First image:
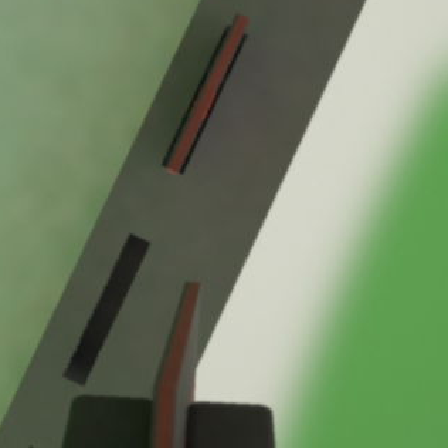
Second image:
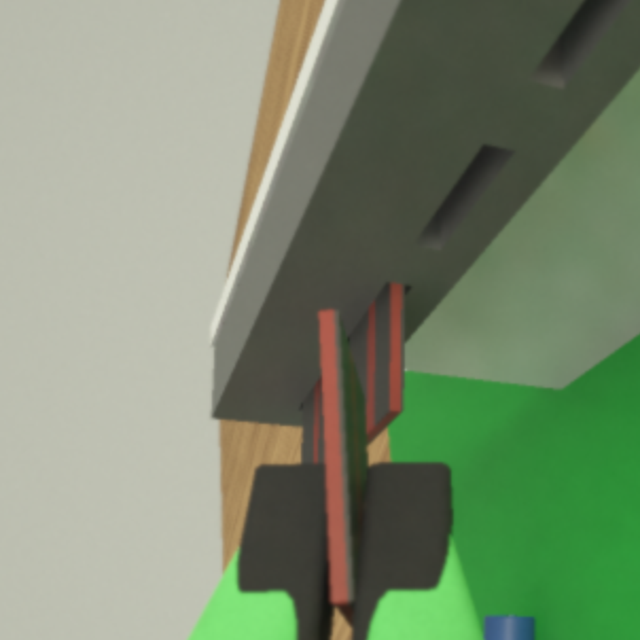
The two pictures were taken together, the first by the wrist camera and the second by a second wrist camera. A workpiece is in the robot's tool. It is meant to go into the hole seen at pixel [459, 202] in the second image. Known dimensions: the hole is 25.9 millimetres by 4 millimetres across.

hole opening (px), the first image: (106, 309)
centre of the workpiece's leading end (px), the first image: (188, 369)
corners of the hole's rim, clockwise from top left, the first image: (129, 232), (151, 242), (84, 386), (62, 376)
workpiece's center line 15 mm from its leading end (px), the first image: (177, 425)
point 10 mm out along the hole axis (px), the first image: (98, 326)
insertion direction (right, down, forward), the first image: [-0.01, 0.03, 1.00]
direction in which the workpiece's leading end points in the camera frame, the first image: [0.07, -0.04, 1.00]
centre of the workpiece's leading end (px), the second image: (344, 357)
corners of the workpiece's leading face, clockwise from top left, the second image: (319, 309), (338, 308), (365, 396), (348, 398)
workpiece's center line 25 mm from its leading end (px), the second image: (354, 562)
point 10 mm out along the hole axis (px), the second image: (460, 276)
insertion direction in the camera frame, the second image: [-0.01, -0.97, 0.24]
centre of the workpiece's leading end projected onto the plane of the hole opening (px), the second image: (347, 196)
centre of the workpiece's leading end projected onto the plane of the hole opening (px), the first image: (189, 325)

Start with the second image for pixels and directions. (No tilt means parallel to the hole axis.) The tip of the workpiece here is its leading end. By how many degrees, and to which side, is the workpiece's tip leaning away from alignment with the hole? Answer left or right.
4.0 degrees, left

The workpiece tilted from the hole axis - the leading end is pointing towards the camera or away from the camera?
away

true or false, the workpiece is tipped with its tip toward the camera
false

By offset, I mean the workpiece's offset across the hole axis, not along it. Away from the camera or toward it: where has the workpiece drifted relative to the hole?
Toward it

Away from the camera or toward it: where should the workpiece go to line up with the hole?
Away from it

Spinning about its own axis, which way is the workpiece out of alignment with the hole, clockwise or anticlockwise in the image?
It's out anticlockwise.

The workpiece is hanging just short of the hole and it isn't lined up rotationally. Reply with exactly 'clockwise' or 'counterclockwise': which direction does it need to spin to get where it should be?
clockwise
